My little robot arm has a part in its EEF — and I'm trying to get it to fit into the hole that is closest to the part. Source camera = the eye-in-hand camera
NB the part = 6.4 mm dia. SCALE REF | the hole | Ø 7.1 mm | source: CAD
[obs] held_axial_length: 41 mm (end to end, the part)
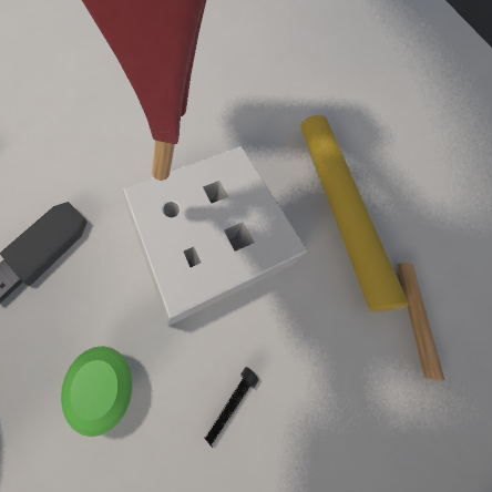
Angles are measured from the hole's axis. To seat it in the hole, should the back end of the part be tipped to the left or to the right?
left

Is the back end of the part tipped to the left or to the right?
right

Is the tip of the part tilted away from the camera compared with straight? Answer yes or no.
no

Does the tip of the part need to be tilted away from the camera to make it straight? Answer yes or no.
yes

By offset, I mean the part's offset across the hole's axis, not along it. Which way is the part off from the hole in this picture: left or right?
left

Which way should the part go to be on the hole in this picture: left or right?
right
